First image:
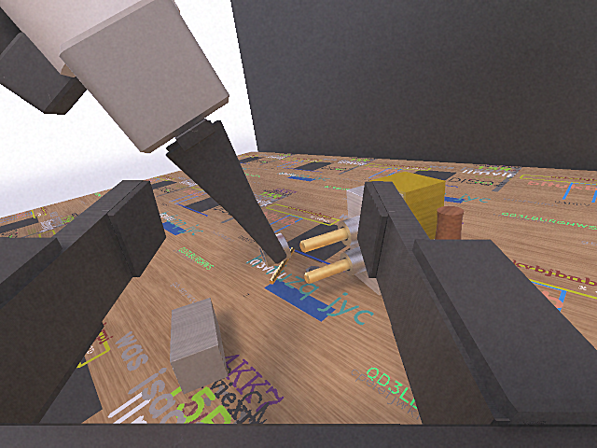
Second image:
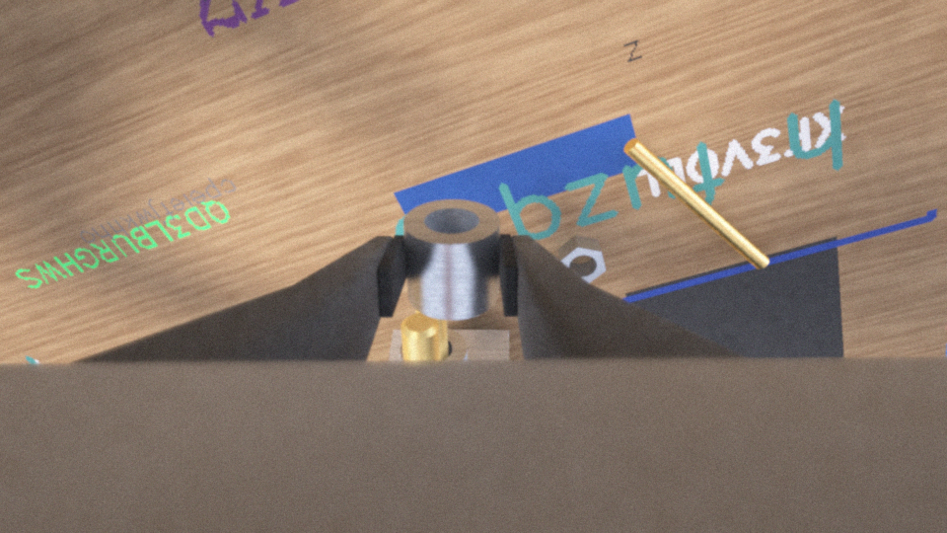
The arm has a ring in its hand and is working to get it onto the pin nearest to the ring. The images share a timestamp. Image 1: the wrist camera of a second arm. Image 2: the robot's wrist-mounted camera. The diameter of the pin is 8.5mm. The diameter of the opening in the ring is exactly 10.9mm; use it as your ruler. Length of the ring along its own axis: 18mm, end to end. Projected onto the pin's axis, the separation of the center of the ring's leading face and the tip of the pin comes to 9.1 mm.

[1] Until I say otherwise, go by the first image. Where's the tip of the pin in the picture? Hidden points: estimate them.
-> (301, 247)

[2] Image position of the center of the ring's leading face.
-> (285, 245)

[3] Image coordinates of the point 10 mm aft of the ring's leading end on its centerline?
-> (272, 250)

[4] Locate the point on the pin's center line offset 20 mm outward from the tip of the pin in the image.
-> (274, 255)

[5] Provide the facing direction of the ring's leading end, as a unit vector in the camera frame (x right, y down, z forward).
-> [0.89, -0.36, 0.27]

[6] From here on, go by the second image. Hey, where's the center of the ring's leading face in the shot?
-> (453, 294)

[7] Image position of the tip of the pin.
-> (419, 322)

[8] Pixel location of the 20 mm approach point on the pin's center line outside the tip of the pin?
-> (413, 249)

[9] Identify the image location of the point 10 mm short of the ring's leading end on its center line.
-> (452, 253)

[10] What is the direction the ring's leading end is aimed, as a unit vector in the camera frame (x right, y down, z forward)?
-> [0.00, 0.85, 0.53]

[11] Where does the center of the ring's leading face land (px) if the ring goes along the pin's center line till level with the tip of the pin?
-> (454, 326)

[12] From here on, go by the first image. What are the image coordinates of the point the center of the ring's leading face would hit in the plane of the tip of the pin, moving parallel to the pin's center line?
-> (297, 241)

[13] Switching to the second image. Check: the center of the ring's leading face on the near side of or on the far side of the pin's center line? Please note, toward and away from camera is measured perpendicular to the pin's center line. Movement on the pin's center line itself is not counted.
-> near side

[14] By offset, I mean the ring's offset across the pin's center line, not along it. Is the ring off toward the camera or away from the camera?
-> toward the camera

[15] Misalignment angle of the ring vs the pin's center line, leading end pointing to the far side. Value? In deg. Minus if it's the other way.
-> -6.0

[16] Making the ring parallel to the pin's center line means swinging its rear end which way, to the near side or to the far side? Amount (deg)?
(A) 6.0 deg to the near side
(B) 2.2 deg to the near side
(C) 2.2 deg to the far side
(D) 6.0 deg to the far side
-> A

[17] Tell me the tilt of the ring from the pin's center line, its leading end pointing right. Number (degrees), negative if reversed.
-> -0.9

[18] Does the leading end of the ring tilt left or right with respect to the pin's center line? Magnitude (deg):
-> 0.9 deg left

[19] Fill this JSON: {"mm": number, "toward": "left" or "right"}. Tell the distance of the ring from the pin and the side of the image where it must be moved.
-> {"mm": 7.6, "toward": "left"}

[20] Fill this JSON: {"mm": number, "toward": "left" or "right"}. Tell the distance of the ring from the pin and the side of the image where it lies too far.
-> {"mm": 7.6, "toward": "right"}

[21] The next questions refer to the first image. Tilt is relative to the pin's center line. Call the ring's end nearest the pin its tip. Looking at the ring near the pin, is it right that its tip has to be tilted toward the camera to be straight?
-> No
